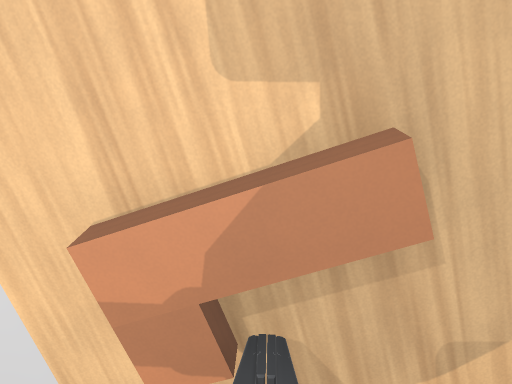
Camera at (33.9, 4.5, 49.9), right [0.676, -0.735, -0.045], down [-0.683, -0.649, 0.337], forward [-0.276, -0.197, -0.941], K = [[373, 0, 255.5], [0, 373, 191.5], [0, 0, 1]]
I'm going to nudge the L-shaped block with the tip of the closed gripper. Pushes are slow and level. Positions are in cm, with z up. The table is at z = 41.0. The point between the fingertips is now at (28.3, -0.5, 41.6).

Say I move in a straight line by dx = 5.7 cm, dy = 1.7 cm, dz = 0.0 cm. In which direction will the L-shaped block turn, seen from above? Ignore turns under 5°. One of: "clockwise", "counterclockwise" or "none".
counterclockwise
